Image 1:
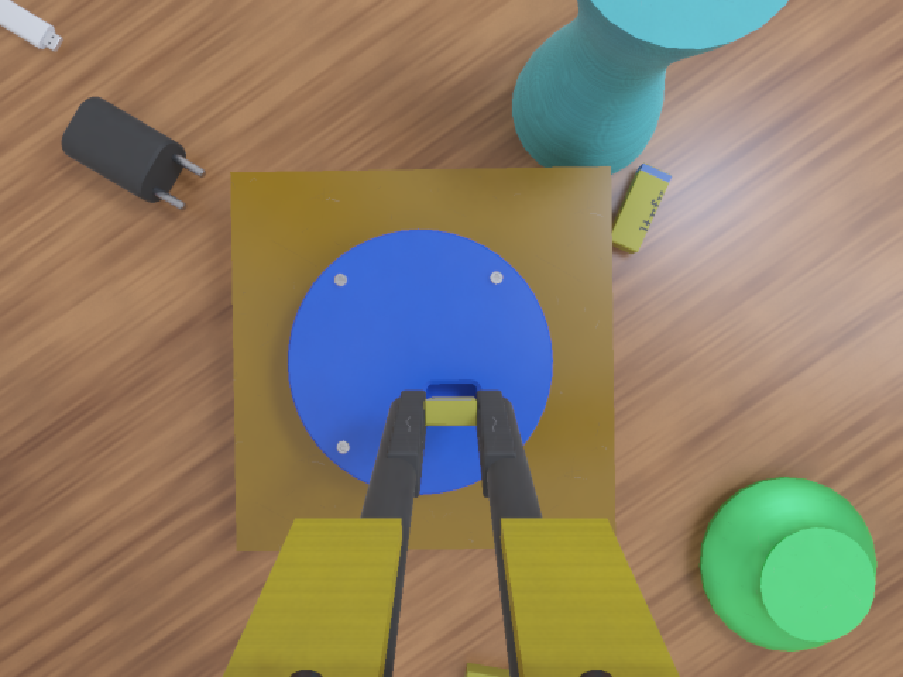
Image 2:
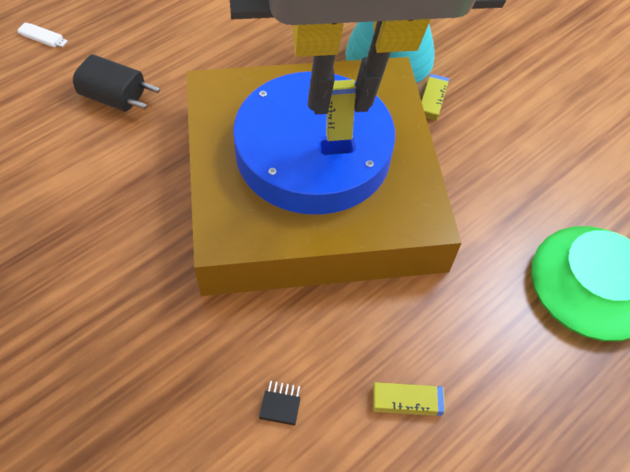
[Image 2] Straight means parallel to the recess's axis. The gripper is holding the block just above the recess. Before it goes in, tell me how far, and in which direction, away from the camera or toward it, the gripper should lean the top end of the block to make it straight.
5 degrees, toward the camera
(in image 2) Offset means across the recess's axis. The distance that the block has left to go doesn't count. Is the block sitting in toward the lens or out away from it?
in
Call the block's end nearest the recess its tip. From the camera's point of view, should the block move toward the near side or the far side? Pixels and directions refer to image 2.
Toward the far side.
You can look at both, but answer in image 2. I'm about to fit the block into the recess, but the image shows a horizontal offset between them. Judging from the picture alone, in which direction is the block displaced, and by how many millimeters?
Right, 1 mm.
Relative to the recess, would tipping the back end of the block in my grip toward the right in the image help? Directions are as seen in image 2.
Yes
